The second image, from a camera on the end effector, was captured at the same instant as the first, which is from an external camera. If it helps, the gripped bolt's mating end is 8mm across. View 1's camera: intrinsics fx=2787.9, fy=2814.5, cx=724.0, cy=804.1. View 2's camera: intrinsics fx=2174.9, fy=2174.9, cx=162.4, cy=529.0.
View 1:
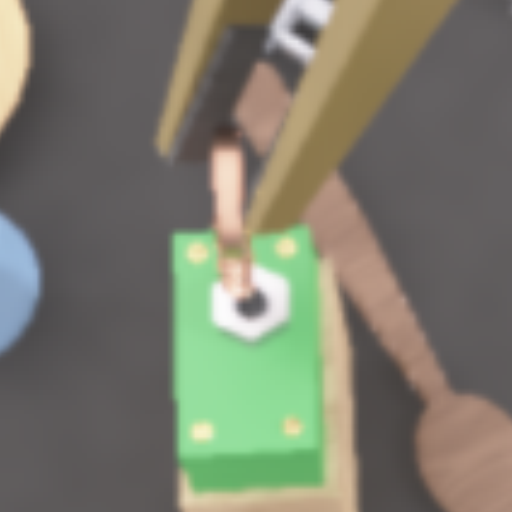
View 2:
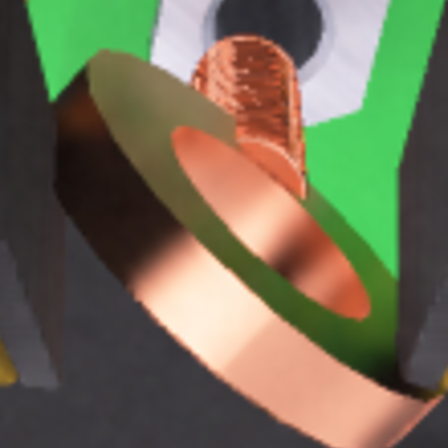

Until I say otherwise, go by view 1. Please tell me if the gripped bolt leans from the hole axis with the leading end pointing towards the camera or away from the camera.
Towards
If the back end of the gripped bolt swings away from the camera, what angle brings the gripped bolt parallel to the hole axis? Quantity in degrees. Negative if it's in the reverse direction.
-5
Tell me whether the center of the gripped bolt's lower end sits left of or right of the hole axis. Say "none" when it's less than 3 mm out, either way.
none
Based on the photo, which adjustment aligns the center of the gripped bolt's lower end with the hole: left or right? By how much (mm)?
Right, 2 mm
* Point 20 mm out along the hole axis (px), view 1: (238, 257)
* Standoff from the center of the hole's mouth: 7 mm
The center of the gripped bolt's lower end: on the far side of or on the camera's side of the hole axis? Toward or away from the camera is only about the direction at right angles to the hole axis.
Far side
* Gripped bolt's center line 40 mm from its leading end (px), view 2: (245, 293)
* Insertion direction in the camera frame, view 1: [-0.03, 0.31, 0.95]
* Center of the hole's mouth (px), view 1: (250, 301)
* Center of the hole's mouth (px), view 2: (268, 32)
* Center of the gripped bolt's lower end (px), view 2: (244, 87)
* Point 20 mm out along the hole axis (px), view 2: (277, 154)
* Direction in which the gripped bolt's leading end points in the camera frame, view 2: [0.03, -0.47, 0.88]
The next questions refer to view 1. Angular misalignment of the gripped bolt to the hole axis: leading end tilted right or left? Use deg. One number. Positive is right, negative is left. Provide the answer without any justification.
-7
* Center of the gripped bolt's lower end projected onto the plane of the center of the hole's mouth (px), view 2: (242, 47)
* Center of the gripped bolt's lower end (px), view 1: (237, 284)
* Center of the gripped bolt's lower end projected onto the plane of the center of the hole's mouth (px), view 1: (241, 299)
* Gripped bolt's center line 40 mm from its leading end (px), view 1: (228, 173)
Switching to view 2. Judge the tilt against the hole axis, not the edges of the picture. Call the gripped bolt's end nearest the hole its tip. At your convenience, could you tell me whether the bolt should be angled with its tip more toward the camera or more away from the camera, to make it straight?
Toward
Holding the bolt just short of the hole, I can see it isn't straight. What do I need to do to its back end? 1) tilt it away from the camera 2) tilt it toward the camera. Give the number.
1
